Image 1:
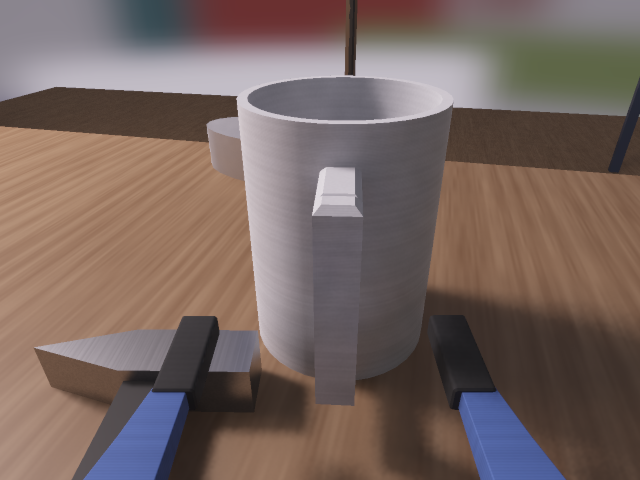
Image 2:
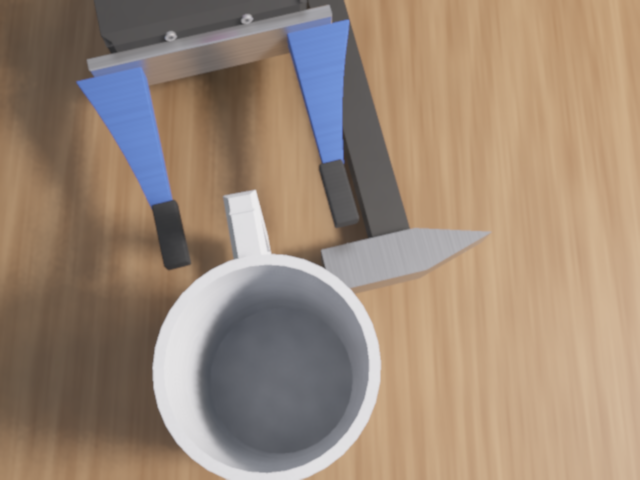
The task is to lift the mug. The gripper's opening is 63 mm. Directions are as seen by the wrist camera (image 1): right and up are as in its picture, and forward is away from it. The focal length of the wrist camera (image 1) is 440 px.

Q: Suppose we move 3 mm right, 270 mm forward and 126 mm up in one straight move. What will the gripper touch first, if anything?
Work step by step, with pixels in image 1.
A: Path of the gripper's tip: (323, 324) to (323, 129)
Height above the table: 44 mm to 17 mm
After 28 mm, a finger hits the mug at (412, 271).
Answer: The mug
